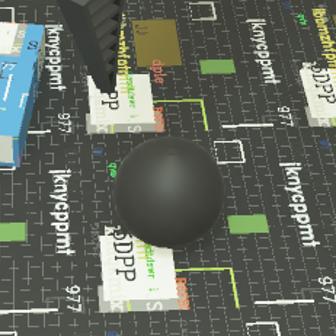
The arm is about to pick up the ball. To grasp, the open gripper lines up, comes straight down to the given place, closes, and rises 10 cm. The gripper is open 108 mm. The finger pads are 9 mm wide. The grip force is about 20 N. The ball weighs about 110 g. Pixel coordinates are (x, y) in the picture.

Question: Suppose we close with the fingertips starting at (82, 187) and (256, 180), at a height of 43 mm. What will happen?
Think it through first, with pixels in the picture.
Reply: Way in: clear.
The fingers overlap it by 26 mm from their tips.
Width at the pads: 67 mm
Once gripped, the pads press on it about 10° from head-on.
Weight: about 110 g
Center of mass: (168, 192), 1 mm horizontally from the middle of where it's gripped
The pads can hold that.
Answer: It's held firmly, and lifts cleanly.
